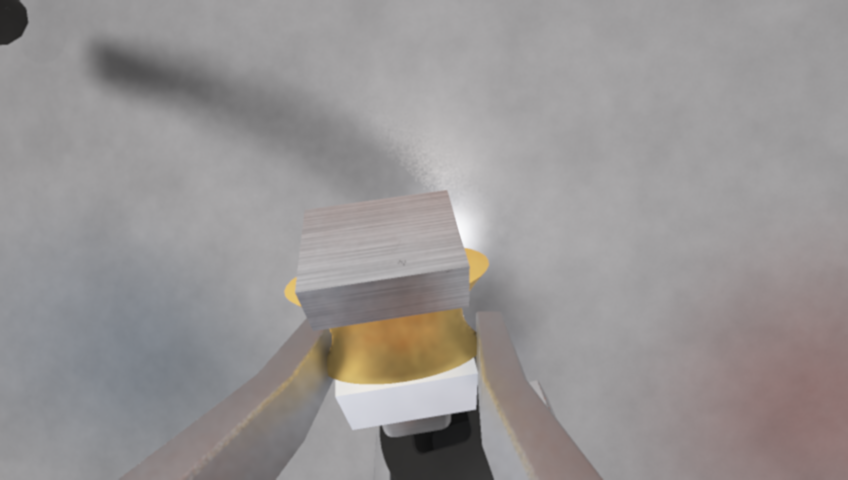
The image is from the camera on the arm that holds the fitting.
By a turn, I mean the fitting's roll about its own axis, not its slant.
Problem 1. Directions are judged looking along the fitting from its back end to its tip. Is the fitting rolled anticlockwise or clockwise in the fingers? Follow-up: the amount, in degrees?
anticlockwise, 10.8 degrees
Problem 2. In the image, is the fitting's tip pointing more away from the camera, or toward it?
away
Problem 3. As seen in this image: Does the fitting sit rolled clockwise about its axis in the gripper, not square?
no
